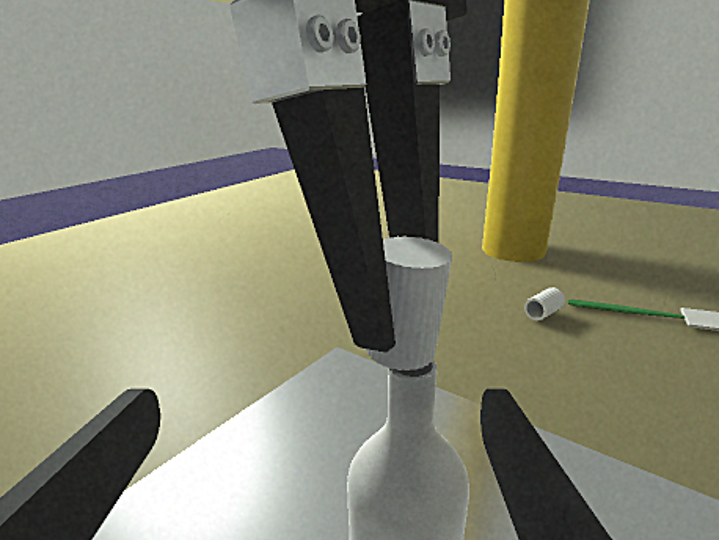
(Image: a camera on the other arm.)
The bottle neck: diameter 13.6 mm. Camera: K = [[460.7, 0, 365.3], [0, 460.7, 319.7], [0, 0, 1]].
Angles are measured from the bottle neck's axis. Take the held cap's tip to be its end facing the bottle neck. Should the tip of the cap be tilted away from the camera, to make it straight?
No
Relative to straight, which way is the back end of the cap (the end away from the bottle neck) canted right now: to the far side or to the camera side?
Camera side
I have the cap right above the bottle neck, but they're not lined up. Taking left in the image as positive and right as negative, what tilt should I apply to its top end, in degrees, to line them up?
5°
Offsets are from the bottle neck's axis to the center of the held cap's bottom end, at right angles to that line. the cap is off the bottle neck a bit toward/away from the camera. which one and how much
away, 2.1 mm
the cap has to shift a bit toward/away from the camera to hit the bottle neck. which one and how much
toward, 2.1 mm
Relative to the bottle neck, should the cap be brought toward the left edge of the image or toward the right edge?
It should be brought toward the right edge.
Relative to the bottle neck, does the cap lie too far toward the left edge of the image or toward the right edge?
It lies too far toward the left edge.
